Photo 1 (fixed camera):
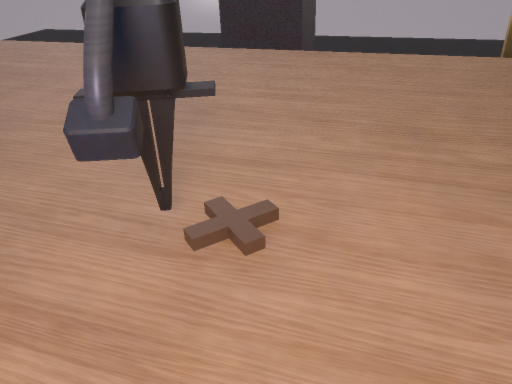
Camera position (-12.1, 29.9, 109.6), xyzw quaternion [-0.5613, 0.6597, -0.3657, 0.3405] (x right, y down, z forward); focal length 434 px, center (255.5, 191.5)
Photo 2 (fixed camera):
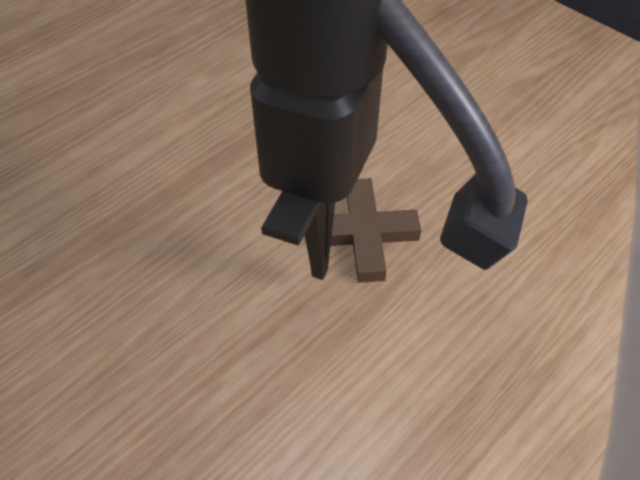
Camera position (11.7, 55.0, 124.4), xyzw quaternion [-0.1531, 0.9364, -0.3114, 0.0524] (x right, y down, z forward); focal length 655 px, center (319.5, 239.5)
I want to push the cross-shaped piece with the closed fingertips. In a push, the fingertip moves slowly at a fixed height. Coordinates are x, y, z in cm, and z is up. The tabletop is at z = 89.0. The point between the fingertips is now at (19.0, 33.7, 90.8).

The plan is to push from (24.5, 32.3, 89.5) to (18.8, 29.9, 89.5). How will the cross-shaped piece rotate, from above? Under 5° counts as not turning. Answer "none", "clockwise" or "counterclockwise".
counterclockwise
